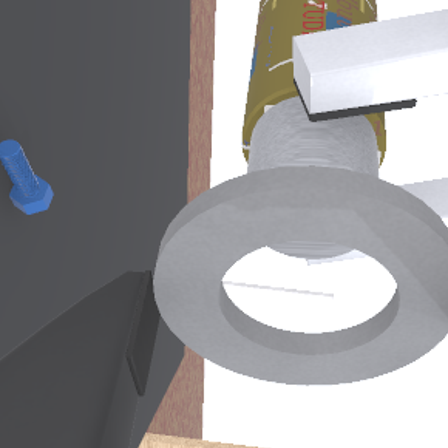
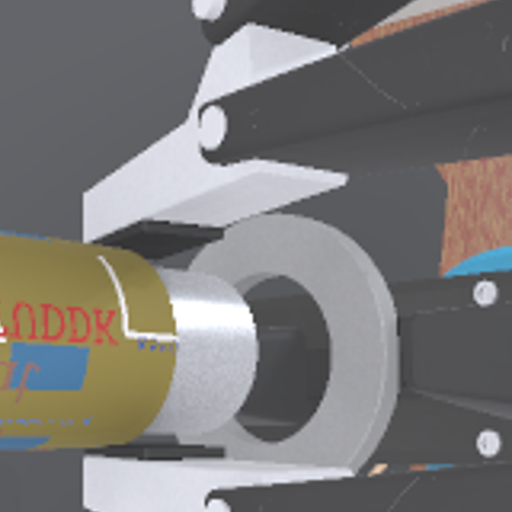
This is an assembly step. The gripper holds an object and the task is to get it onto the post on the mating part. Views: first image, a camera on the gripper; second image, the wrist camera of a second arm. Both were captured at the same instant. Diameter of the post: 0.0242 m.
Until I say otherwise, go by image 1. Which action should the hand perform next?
It's lined up and straight, so push it straight on.

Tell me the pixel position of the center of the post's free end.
(311, 212)

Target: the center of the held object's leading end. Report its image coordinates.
(309, 280)

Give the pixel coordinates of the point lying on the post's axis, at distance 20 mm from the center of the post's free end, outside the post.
(309, 301)

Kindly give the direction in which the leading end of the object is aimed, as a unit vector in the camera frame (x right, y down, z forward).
[0.01, -0.77, 0.64]

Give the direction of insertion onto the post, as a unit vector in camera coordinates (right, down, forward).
[0.01, -0.77, 0.64]

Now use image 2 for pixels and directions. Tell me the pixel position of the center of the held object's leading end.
(261, 358)

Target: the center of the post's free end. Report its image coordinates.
(196, 353)

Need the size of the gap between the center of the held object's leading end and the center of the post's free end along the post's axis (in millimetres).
15.6

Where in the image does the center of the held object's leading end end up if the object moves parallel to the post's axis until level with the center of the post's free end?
(196, 353)

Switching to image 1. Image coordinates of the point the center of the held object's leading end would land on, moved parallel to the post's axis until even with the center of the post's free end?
(311, 212)
